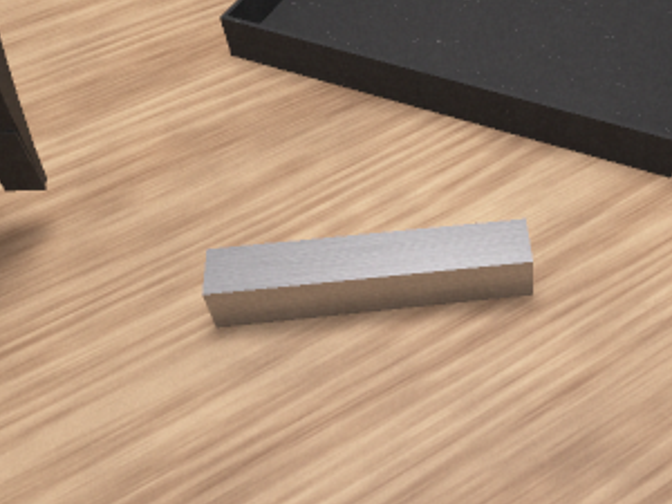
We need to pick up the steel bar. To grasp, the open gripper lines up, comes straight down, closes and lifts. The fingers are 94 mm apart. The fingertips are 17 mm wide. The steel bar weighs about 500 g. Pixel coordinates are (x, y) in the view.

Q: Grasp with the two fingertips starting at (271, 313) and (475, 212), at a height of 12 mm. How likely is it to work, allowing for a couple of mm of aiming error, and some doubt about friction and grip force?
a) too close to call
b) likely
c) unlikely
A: c
